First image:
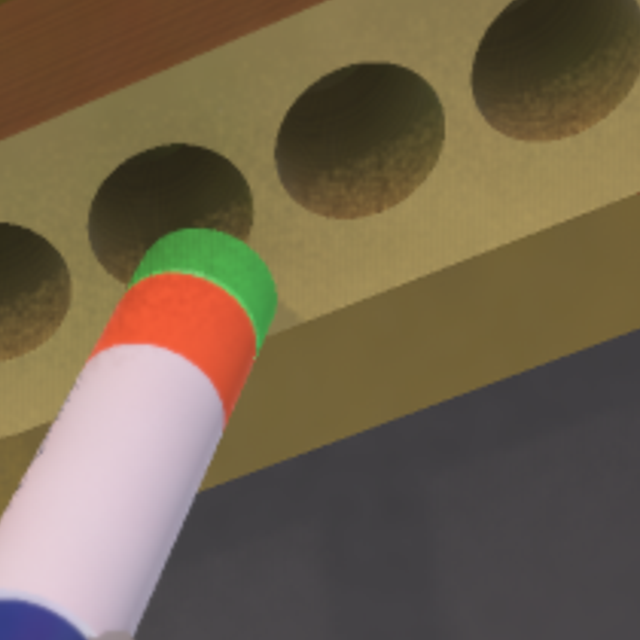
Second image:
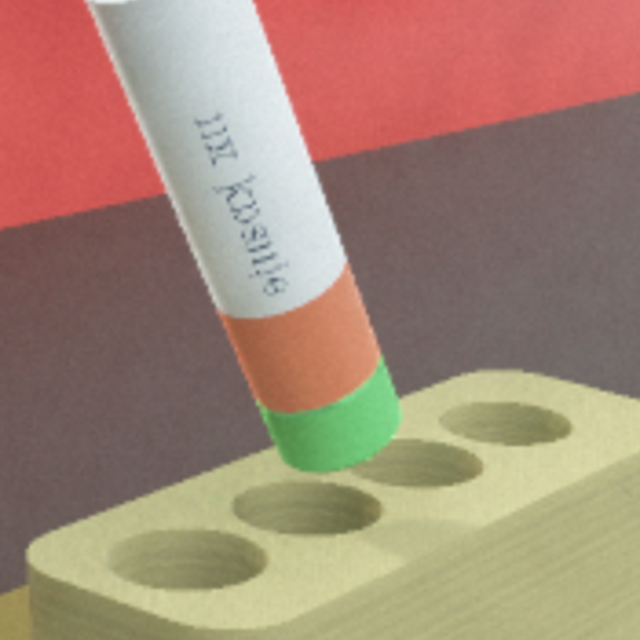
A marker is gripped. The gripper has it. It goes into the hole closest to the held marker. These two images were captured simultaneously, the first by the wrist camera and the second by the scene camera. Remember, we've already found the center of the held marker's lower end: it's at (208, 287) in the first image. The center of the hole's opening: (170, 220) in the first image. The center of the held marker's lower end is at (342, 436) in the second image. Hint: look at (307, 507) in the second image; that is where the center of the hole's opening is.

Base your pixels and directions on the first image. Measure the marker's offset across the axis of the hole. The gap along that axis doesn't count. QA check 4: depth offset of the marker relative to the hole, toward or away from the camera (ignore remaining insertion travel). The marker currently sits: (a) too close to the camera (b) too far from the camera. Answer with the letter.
b
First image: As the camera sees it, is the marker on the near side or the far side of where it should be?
the far side
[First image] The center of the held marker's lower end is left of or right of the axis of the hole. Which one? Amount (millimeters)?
right, 3 mm
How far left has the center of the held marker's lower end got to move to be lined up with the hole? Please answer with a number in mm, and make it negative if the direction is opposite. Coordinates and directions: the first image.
3
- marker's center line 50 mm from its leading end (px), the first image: (90, 528)
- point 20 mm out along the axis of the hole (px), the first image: (192, 301)
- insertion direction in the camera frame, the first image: [-0.07, -0.69, 0.72]
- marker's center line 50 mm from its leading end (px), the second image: (218, 123)
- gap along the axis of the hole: 12 mm
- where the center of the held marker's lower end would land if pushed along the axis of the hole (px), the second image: (340, 511)
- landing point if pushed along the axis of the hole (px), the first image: (195, 241)
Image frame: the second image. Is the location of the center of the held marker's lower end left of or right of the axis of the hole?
right
